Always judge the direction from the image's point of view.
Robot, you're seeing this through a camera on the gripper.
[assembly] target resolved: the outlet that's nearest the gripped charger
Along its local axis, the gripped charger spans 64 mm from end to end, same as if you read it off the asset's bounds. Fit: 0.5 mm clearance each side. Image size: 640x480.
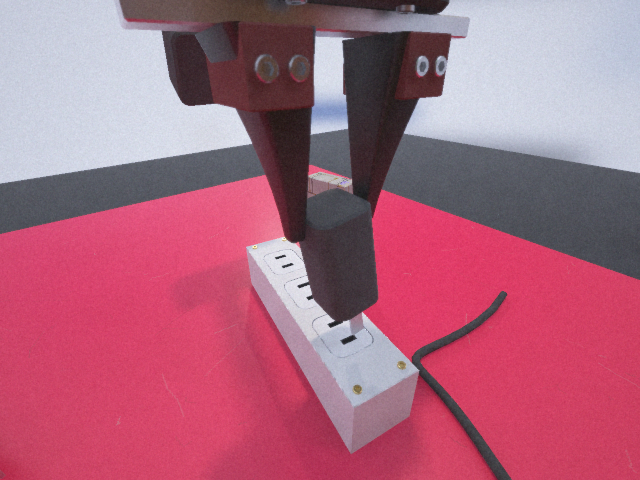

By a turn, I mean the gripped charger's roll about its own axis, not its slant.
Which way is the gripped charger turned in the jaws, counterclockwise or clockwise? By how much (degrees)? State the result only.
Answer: 0.1° clockwise
